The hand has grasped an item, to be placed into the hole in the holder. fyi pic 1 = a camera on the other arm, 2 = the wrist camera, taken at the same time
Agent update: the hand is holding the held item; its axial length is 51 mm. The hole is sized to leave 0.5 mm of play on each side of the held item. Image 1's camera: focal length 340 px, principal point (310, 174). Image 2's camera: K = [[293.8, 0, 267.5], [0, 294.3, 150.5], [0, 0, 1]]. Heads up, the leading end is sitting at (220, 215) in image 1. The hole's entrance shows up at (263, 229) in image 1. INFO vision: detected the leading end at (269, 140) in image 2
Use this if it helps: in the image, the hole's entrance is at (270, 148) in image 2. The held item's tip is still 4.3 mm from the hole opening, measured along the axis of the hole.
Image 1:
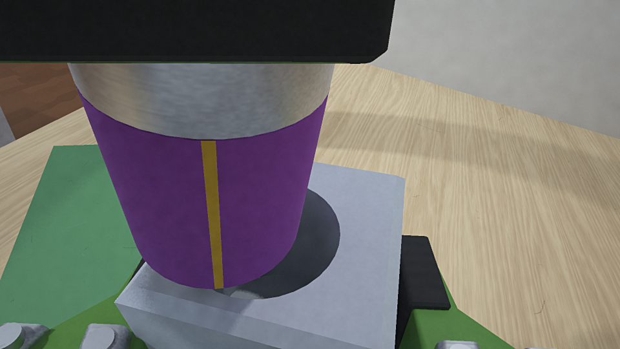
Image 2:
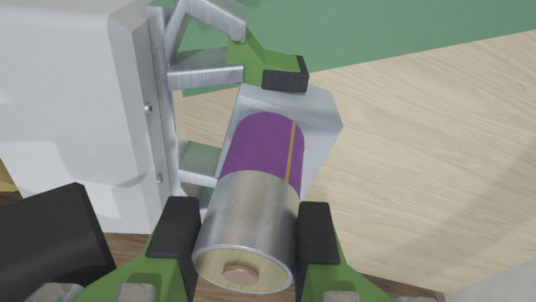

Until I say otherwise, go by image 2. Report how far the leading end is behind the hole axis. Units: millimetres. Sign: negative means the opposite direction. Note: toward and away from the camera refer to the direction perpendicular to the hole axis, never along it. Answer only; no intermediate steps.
-7
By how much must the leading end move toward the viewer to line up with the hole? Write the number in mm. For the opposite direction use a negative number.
-7
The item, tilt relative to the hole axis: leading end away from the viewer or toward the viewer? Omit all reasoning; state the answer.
toward
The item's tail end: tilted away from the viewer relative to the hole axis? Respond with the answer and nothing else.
yes
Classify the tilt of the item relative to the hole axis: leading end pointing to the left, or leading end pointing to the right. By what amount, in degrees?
right, 7 deg
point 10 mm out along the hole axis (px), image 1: (258, 185)
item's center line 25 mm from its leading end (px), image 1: (214, 80)
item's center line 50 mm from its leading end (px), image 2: (240, 273)
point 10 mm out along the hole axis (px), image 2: (270, 163)
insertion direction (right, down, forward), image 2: [0.02, -0.59, 0.81]
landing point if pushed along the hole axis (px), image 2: (269, 133)
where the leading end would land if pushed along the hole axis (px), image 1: (224, 232)
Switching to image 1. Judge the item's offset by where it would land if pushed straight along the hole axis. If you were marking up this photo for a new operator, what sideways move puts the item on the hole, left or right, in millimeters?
Right, 7 mm
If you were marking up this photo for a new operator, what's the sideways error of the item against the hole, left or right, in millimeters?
Left, 7 mm
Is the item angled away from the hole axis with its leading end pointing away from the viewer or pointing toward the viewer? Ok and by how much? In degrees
away, 9 deg
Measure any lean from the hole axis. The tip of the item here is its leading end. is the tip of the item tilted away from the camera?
yes
